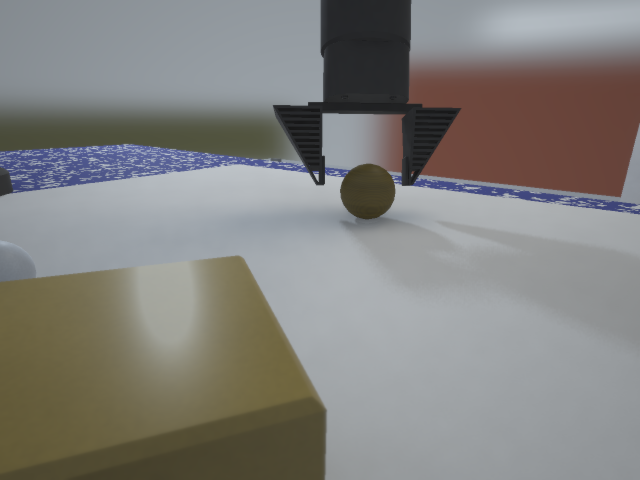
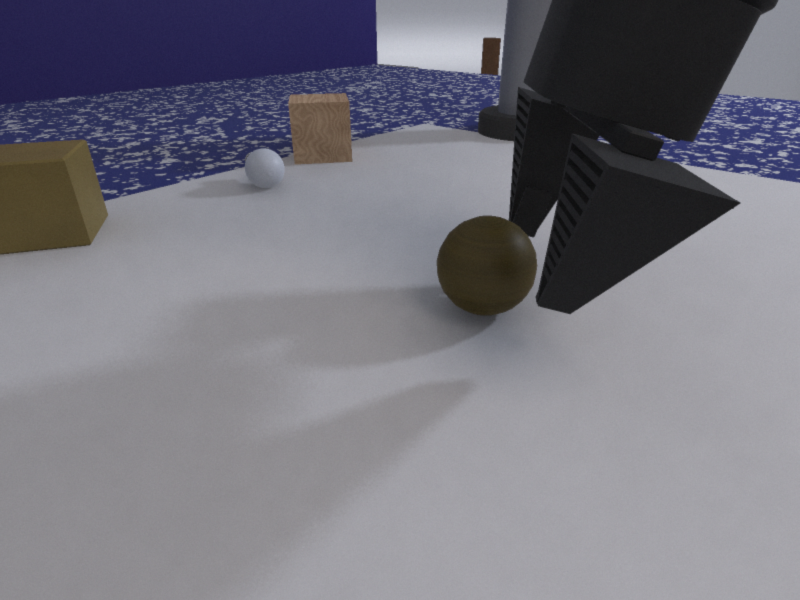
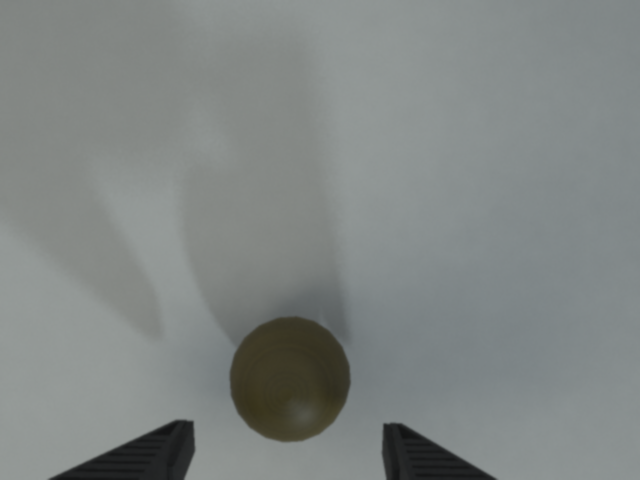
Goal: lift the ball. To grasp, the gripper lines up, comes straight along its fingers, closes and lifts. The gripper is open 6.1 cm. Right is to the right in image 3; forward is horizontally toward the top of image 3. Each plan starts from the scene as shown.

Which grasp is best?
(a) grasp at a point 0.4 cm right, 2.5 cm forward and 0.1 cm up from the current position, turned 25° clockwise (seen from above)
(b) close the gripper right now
(a)

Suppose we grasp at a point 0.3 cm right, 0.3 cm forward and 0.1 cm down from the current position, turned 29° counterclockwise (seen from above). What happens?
It slips out as the fingers close.

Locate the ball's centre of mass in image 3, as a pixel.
[290, 377]

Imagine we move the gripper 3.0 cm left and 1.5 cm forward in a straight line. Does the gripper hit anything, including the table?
Yes

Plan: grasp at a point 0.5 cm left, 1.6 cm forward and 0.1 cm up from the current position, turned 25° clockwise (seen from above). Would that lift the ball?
Yes.

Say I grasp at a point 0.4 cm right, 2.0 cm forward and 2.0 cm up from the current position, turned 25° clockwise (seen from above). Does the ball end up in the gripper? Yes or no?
No

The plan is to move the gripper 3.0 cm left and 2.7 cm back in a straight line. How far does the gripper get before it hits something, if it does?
All the way

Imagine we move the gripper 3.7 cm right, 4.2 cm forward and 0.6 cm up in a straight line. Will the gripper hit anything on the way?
Yes

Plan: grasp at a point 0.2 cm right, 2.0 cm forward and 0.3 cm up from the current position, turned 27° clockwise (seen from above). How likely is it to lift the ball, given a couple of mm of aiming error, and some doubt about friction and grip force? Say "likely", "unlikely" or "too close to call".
likely

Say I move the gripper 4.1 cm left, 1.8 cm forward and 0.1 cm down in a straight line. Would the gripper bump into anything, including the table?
Yes

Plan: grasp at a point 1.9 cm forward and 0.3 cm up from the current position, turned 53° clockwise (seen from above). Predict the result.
It's held firmly, and lifts cleanly.
